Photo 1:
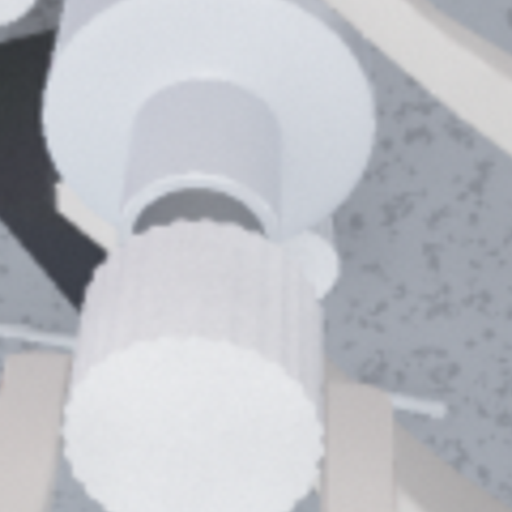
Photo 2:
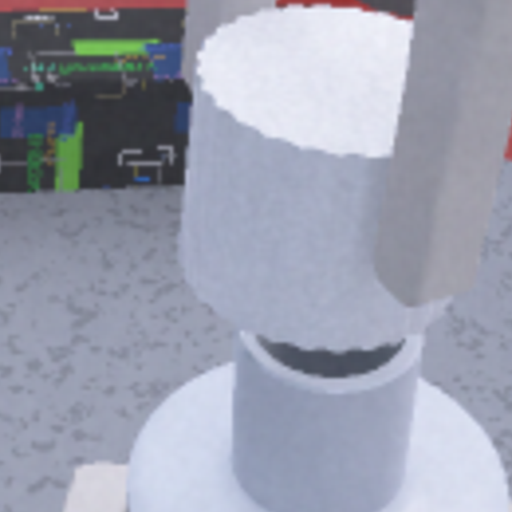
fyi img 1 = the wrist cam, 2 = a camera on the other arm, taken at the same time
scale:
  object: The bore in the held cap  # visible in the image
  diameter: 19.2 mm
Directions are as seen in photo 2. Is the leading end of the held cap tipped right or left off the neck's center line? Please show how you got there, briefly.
Leading end at [316, 262]
10 mm back along its center line: [331, 167]
If it were straight, that would be at [322, 171]
The difference has a component of 8.2 px right
At about 11.92 px/mm, that's 8.2 / 11.92 = 0.7 mm
Its back end leans asin(0.7 / 10) = 4° that way, so its leading end points left
Answer: Left
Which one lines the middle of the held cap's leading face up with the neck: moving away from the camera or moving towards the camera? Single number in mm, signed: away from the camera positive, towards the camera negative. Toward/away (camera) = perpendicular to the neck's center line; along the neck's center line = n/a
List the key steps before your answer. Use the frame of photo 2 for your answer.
Photo 2: leading end at [316, 262], neck at [329, 324]
Photo 1: leading end at [202, 319], neck at [198, 241]
Let g be the gap along the axis, d the offset away from photo 2's camera, and s the offset to the right in photo 2
s ≈ -1.6 mm
In photo 2 it looks 5.3 mm out along the axis: 0.75 g + 0.67 d = 5.3
In photo 1 it looks 7.9 mm out along the axis: 0.63 g - 0.45 d - 0.63 s = 7.9
Solving: g = 9.2 mm, d = -2.4 mm
Answer: 2.4
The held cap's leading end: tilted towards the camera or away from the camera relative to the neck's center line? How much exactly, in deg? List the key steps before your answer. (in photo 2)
Leading end at [316, 262]
10 mm back along its center line: [331, 167]
If it were straight, that would be at [322, 171]
The difference has a component of 4.3 px away from the camera
At about 7.01 px/mm, that's 4.3 / 7.01 = 0.6 mm
Its back end leans asin(0.6 / 10) = 3° that way, so its leading end points towards the camera
Answer: Towards, 3°
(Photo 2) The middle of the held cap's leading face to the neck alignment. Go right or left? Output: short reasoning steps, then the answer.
Leading end at [316, 262], neck at [329, 324]
Gap along the axis ≈ 9.2 mm
Pushed straight on, it lands at [310, 339]
Its miss has a component of 17.4 px left
Scale that way ≈ 10.88 px/mm
Offset = 17.4 / 10.88 = 1.6 mm
Answer: Right
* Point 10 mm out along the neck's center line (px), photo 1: [193, 304]
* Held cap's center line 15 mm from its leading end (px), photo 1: [193, 414]
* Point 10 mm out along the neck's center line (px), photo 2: [336, 240]
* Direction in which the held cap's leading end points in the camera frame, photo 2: [-0.08, 0.81, 0.58]
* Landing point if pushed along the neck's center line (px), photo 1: [206, 261]
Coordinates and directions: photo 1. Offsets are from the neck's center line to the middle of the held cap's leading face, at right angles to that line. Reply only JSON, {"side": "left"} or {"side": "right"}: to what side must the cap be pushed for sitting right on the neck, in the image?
{"side": "left"}
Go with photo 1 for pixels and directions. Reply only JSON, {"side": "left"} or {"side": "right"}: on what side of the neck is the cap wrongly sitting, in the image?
{"side": "right"}
